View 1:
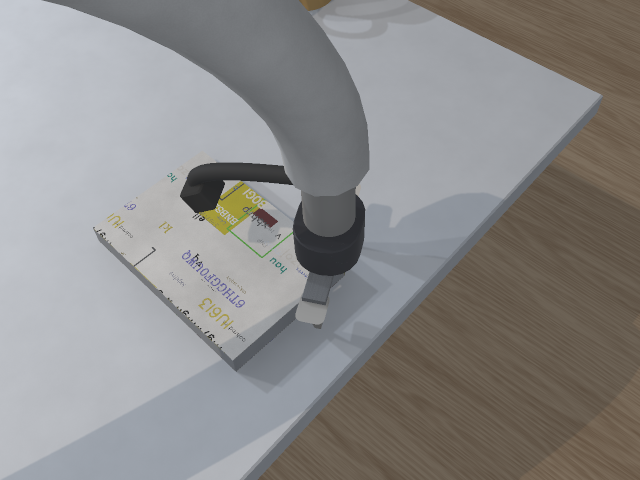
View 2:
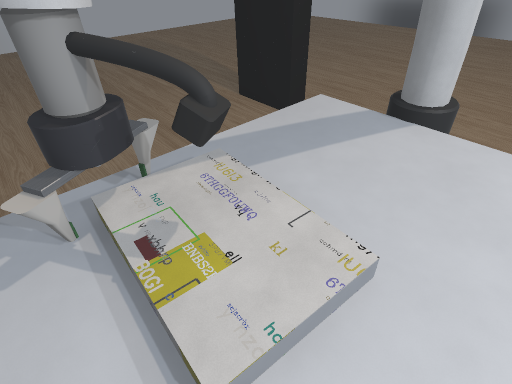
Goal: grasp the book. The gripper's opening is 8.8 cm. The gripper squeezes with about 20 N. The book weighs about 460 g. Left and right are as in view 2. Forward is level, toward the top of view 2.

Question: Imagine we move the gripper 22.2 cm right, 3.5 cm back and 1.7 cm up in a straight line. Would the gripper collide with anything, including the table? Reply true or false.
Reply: true
